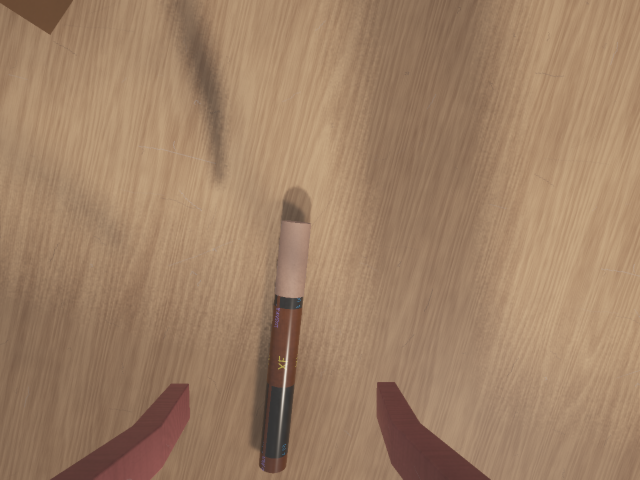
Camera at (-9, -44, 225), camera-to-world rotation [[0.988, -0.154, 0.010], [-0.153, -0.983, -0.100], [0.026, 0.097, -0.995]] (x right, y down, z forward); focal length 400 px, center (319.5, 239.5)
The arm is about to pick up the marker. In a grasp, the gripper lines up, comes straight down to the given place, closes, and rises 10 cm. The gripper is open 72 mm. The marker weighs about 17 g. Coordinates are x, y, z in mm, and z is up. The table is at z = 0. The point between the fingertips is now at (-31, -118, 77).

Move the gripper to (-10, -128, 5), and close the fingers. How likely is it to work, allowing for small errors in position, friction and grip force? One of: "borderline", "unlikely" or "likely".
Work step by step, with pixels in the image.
Open fingertips: (266, 346) and (392, 346)
Their height above the table: 5 mm
Way in: clear.
The fingers overlap it by 11 mm from their tips.
Width at the pads: 16 mm
Once gripped, the pads press on it head-on.
Weight: about 17 g
Center of mass: (284, 345), 2 mm horizontally from the middle of where it's gripped
The pads can hold that.
Answer: likely

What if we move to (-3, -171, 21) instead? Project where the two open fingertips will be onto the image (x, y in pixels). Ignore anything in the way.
(290, 431) and (423, 430)

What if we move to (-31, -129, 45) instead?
(214, 388) and (368, 387)

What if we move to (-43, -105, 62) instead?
(166, 357) and (337, 356)

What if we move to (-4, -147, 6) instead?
(282, 379) and (408, 378)

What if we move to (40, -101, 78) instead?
(365, 329) and (552, 328)

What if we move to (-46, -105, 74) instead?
(146, 370) and (331, 369)

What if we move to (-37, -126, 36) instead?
(204, 375) and (352, 374)
